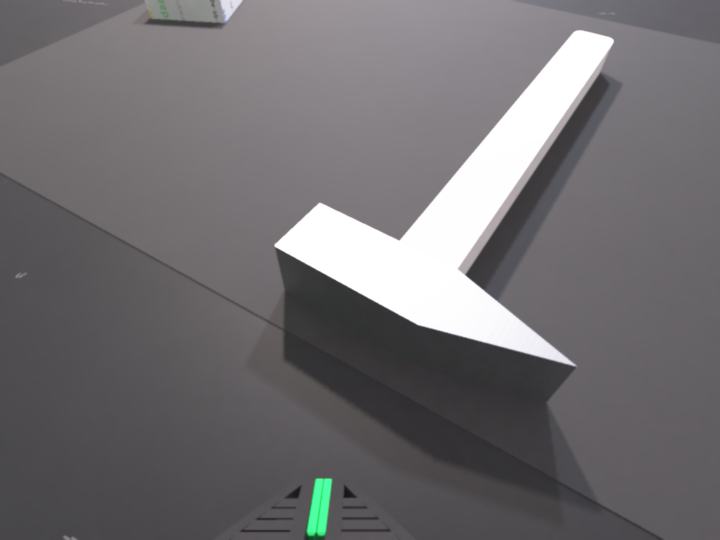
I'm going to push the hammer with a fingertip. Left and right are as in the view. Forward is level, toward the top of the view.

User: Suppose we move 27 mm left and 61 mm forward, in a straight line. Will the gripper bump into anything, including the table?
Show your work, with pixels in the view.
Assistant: Path of the gripper's tip: (324, 485) to (260, 304)
Height above the table: 23 mm to 23 mm
Nothing is in the way.
Answer: No

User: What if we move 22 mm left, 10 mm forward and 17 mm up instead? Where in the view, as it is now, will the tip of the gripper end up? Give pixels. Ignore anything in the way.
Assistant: (240, 427)

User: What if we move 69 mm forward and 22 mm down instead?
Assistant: (335, 318)

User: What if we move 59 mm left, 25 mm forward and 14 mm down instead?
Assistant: (157, 415)
